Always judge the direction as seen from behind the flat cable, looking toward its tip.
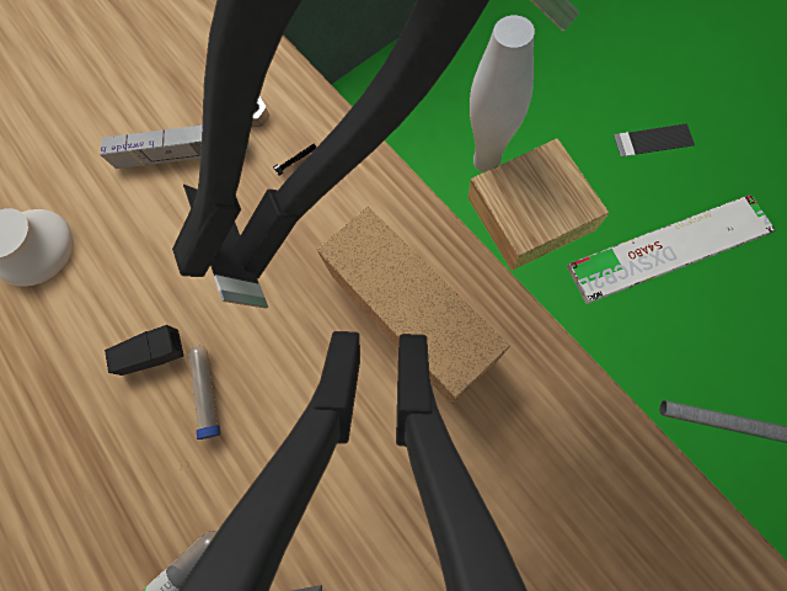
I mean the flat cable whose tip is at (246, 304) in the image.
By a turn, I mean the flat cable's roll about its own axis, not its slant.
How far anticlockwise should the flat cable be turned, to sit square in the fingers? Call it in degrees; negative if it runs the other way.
-14
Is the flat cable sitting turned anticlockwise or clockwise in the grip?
anticlockwise
